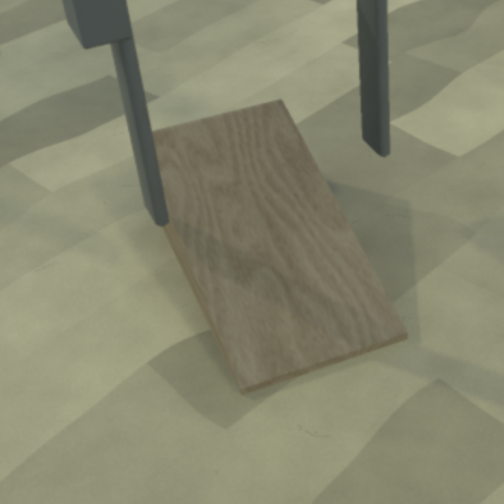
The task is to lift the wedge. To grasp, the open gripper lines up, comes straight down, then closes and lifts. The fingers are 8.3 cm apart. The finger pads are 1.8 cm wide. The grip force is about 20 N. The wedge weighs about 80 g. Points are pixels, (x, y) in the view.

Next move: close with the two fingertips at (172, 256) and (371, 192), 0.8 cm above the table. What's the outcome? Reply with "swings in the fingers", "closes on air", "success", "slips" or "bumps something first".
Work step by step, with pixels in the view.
Way in: clear.
The fingers overlap it by 1.9 cm from their tips.
Width at the pads: 5.9 cm
Once gripped, the pads press on it head-on.
Weight: about 80 g
Center of mass: (250, 218), 0.2 cm horizontally from the middle of where it's gripped
The pads can hold that.
Answer: success
